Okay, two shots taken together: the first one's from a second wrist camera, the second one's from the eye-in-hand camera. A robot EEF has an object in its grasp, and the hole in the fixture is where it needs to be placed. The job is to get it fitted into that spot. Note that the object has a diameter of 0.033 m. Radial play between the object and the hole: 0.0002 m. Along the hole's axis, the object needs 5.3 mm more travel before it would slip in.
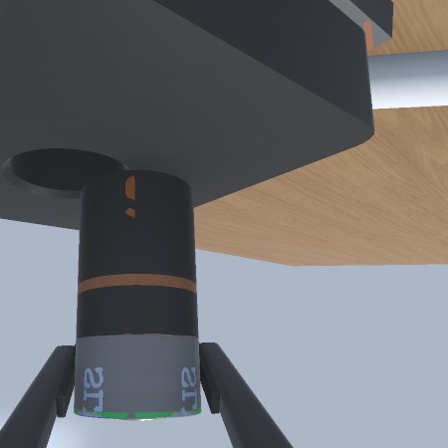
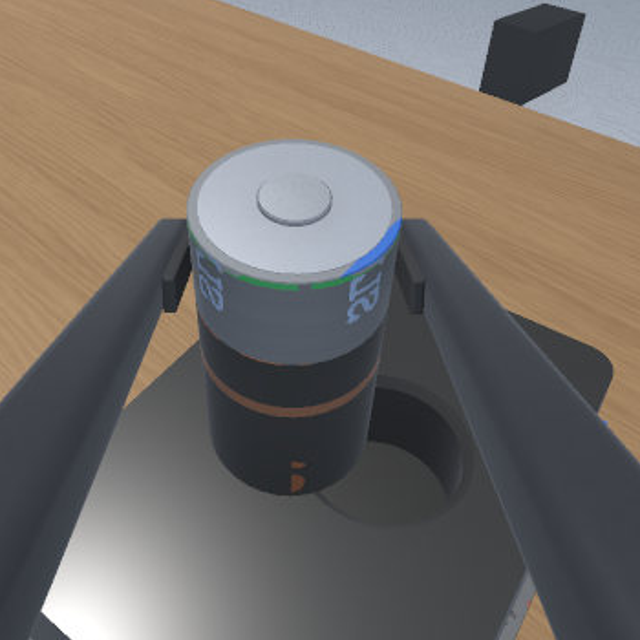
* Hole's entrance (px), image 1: (68, 177)
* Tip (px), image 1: (136, 196)
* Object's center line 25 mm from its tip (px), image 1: (137, 278)
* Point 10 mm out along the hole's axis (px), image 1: (68, 210)
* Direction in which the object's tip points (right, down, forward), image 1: [0.00, -0.97, 0.23]
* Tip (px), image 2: (288, 420)
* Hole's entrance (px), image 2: (382, 444)
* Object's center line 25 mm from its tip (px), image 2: (290, 346)
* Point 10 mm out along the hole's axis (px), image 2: (387, 414)
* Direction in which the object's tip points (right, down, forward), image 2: [0.00, 0.75, 0.67]
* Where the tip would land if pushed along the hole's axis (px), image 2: (288, 436)
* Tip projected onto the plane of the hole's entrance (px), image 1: (136, 178)
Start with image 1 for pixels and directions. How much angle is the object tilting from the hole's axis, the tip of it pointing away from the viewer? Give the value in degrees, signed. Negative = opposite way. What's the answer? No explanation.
5
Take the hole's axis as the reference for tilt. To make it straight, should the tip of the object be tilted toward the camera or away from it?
The tip should be tilted 5° toward the camera.
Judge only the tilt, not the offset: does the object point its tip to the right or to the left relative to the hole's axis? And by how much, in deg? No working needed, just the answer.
Right, 1°
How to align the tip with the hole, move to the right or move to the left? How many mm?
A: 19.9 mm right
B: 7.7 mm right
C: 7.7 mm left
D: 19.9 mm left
D
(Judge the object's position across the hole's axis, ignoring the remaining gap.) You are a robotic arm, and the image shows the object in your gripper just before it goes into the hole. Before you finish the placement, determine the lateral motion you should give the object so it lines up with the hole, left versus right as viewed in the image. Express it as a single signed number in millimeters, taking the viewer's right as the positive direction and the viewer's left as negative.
-19.9 mm
